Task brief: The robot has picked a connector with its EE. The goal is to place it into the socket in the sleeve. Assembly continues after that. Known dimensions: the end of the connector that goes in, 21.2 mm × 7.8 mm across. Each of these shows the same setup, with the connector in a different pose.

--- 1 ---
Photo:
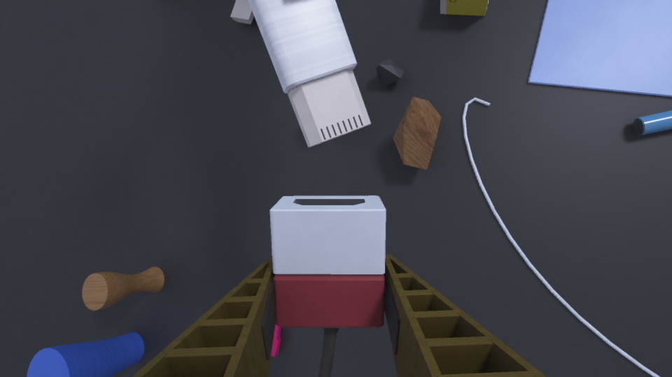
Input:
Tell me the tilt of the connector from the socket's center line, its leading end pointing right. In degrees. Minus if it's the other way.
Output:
20

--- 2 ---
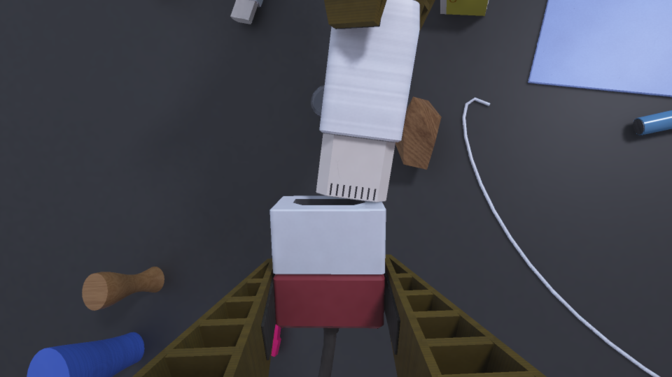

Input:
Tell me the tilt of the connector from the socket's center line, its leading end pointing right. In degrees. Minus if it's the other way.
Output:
-8

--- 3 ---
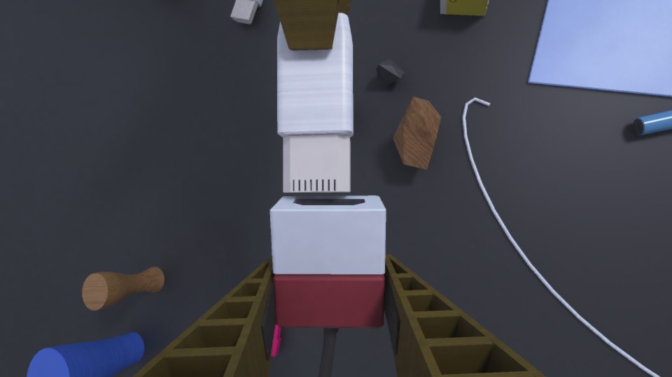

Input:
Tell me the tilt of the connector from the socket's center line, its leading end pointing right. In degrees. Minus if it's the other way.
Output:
-1

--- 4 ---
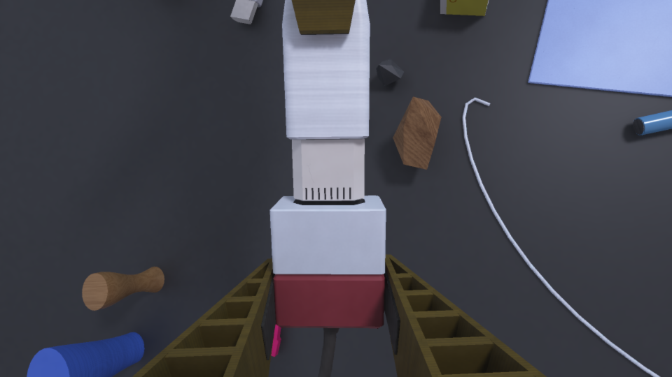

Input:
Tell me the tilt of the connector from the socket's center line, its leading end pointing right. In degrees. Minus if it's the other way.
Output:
0

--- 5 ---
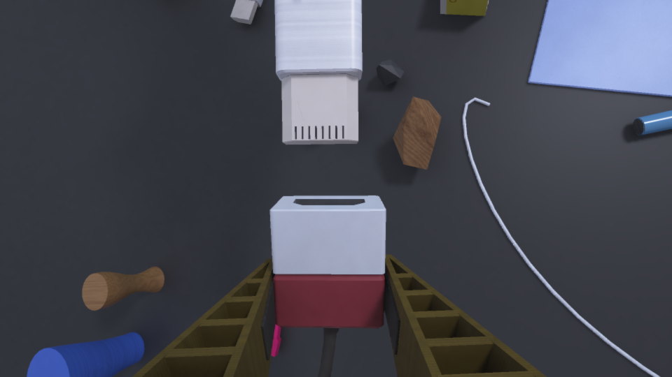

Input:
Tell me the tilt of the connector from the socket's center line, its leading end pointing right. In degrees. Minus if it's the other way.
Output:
0

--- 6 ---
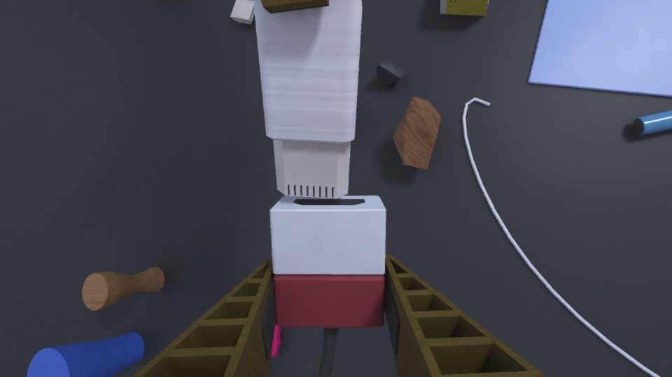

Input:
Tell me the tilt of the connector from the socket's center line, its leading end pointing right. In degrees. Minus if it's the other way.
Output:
-1
